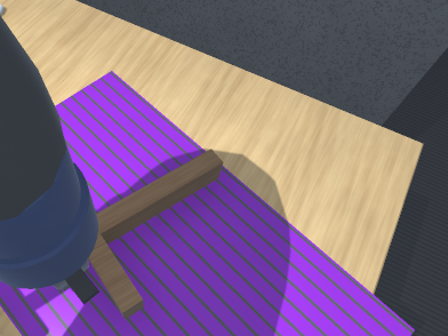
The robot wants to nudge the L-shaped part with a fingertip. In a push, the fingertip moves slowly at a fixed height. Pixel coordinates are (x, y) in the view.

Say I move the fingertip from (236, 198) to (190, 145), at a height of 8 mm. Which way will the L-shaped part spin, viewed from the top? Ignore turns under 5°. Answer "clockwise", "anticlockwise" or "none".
anticlockwise
